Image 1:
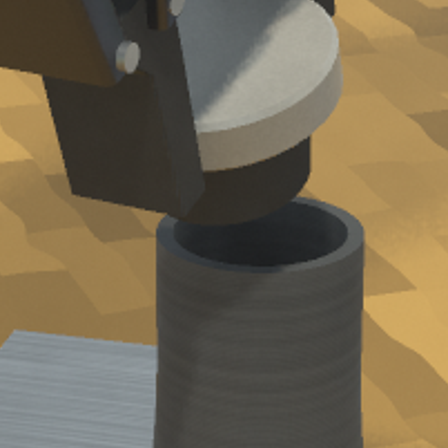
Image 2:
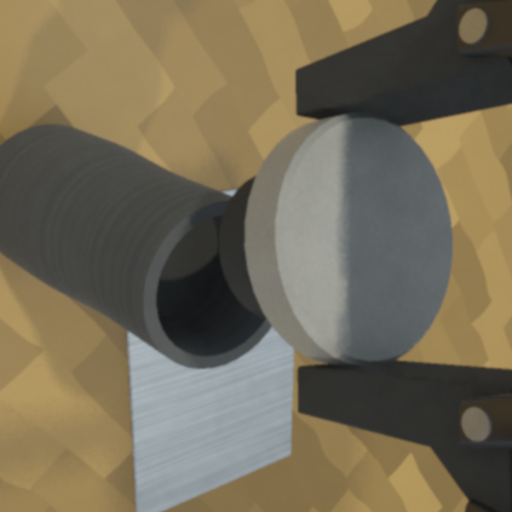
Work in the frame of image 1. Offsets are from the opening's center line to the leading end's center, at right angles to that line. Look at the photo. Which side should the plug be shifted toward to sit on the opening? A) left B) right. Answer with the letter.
B
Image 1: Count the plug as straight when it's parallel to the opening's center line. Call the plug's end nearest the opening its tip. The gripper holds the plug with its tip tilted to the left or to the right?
The tip is tilted to the right.
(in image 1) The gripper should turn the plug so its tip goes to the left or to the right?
So the tip goes to the left.
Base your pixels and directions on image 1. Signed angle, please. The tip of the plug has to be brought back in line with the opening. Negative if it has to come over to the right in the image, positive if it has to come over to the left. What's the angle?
7°
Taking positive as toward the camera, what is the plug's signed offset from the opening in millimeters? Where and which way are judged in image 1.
+11.7 mm
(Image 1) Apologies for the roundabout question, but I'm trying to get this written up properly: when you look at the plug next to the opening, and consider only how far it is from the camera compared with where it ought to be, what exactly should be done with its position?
Move it farther from the camera
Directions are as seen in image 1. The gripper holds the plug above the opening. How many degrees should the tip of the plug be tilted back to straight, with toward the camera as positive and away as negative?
+16°
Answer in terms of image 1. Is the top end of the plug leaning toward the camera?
Yes
